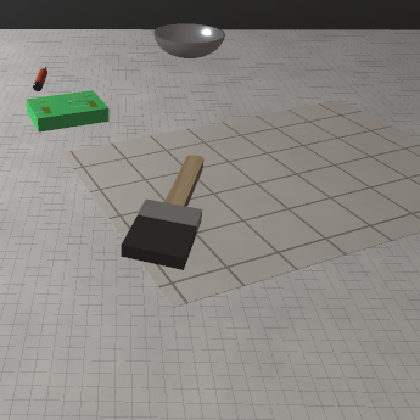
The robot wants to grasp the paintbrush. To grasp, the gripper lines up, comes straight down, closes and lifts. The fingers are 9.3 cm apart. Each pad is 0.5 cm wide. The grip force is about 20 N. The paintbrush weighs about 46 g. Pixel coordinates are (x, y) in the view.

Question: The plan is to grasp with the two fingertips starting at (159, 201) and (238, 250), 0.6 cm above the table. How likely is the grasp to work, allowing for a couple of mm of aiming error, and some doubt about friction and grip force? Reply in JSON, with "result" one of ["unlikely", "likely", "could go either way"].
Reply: {"result": "likely"}
